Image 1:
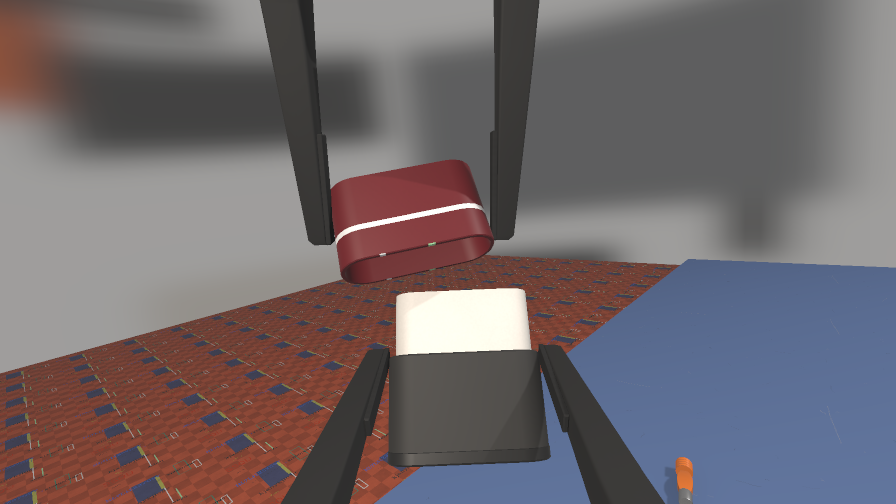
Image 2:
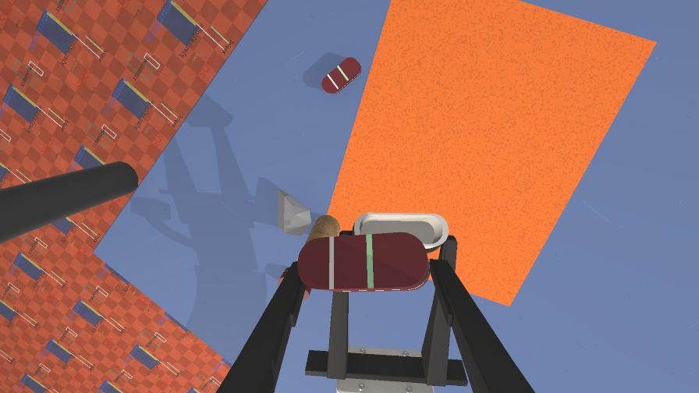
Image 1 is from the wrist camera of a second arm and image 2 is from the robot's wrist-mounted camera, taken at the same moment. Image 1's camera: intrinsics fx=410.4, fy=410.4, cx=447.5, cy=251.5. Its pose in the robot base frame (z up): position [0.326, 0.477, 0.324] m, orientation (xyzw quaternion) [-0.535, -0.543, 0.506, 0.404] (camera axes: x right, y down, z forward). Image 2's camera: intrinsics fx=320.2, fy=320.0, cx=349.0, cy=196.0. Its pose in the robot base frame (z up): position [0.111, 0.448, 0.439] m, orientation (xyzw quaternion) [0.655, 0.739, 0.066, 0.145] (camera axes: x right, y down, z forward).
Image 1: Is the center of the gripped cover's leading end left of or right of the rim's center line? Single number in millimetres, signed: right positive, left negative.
-14.3

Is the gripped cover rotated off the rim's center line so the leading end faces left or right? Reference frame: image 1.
right

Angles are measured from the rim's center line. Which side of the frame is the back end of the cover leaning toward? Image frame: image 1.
Left

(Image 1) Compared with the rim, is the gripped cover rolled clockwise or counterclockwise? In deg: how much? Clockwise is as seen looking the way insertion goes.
counterclockwise, 3°

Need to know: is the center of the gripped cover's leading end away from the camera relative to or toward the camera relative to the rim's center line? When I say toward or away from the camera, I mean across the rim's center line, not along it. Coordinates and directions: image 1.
toward

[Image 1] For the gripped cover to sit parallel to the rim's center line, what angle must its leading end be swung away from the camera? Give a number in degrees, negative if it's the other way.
+6

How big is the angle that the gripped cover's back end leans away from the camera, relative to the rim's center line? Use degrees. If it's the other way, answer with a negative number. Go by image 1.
+6

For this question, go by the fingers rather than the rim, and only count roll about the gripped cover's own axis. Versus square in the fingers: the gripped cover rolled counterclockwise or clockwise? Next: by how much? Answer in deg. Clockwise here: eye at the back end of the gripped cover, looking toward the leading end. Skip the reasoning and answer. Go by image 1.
0°
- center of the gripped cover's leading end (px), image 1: [419, 260]
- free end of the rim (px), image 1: [460, 295]
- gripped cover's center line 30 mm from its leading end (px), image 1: [402, 189]
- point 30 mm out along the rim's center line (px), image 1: [456, 224]
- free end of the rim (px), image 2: [400, 229]
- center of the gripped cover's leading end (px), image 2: [374, 268]
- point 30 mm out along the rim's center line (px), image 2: [407, 220]
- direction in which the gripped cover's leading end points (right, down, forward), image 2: [0.26, 0.31, 0.91]
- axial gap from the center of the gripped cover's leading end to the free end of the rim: 7.7 mm
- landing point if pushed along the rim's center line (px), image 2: [374, 268]
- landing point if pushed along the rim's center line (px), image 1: [420, 282]
